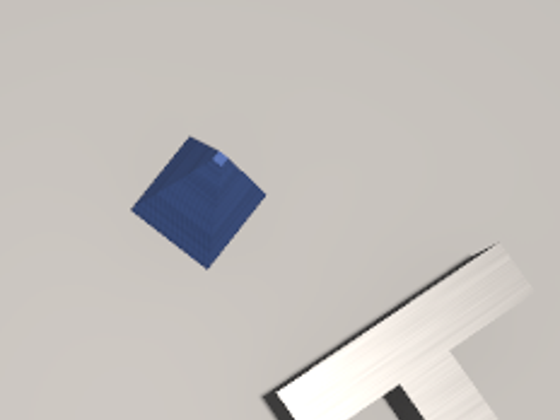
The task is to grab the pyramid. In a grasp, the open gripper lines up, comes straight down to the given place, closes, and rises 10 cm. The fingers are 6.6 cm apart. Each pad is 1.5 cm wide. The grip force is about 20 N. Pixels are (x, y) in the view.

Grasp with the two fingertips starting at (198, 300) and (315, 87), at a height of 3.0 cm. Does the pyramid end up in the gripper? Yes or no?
No
